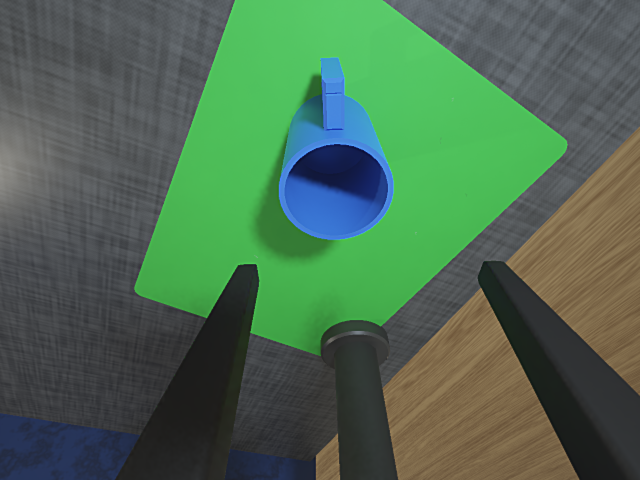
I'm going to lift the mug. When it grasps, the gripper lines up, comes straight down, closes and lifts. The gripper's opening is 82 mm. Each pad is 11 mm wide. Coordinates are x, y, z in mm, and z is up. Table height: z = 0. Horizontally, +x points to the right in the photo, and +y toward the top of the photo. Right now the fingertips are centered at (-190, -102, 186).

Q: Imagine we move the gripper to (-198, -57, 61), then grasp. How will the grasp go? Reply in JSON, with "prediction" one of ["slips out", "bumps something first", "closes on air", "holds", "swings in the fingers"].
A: {"prediction": "holds"}
